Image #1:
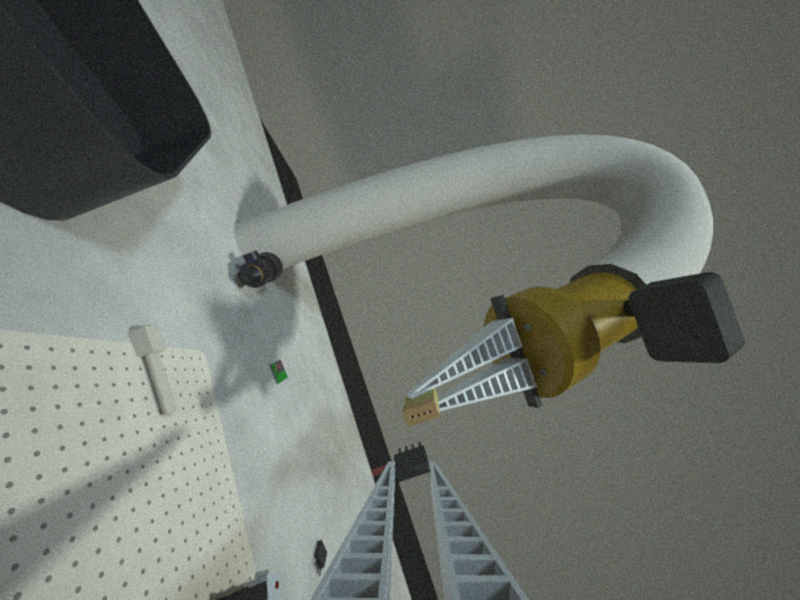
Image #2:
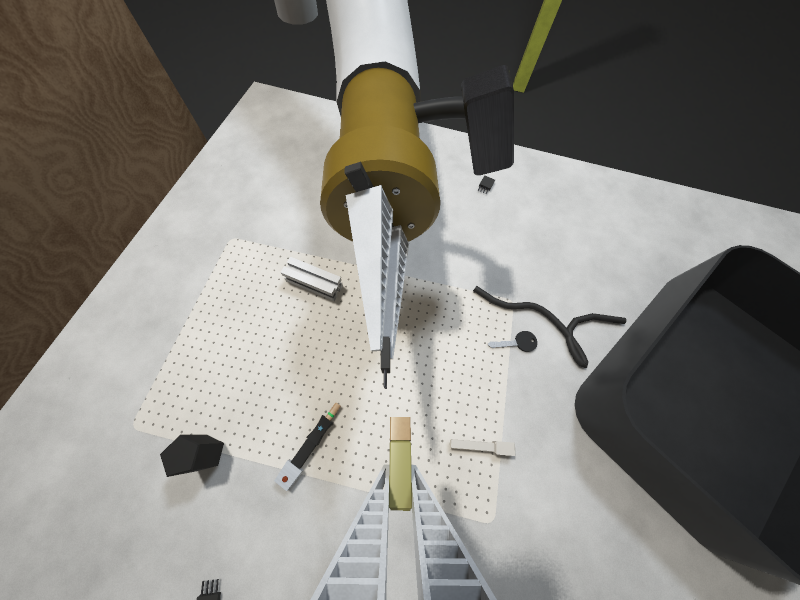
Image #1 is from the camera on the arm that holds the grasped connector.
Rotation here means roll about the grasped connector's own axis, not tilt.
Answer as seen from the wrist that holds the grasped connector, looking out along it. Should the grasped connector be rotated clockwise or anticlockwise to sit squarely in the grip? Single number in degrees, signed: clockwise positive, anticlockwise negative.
17
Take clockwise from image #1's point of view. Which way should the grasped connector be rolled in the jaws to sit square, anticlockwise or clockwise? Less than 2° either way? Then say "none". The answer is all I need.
Clockwise
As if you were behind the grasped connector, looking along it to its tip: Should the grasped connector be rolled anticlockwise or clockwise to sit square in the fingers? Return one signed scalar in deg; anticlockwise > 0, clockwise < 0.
-17
